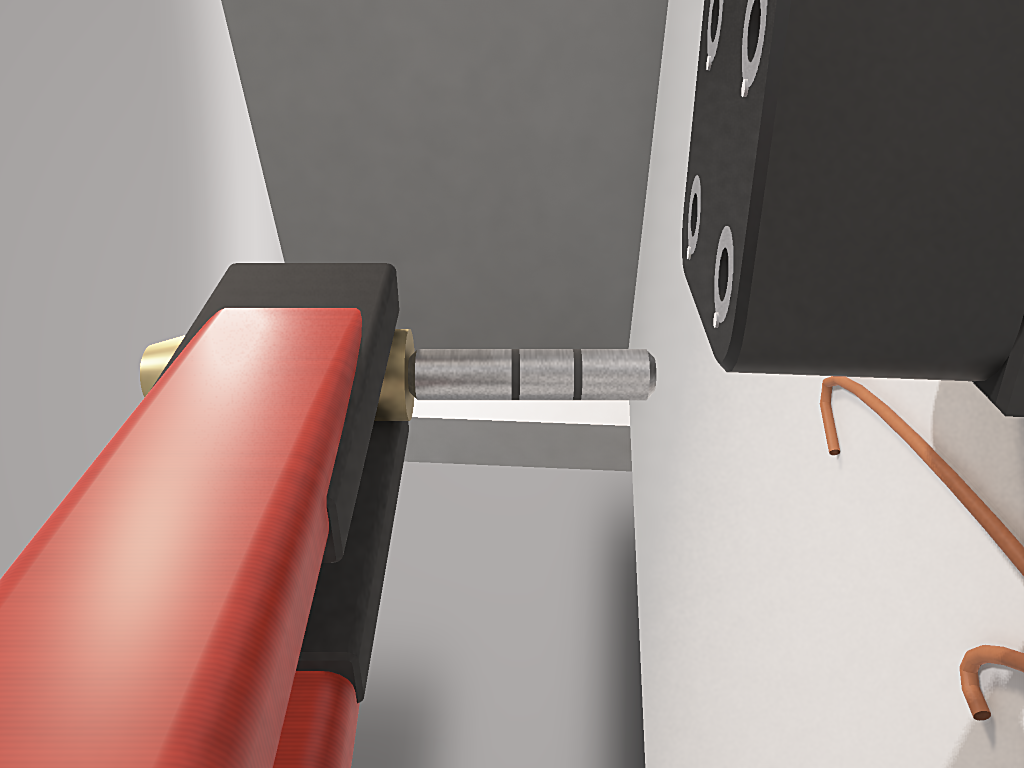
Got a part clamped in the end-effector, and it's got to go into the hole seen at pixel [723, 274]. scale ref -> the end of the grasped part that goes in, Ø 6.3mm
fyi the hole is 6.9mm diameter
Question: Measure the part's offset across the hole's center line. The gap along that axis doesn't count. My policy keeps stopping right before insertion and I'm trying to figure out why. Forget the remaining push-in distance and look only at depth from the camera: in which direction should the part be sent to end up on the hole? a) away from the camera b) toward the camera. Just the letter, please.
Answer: a
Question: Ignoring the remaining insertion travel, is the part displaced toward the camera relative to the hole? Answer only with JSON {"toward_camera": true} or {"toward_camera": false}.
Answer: {"toward_camera": true}
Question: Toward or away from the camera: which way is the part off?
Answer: Toward the camera
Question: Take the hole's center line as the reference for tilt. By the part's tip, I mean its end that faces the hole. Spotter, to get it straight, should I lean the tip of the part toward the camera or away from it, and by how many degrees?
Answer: Toward the camera, 3.3°
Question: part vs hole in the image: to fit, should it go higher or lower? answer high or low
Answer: high
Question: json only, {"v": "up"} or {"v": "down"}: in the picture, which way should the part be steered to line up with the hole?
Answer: {"v": "up"}
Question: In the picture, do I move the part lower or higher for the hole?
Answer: Move it higher in the picture.
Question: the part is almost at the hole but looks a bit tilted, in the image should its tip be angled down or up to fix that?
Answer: its tip should be angled down.
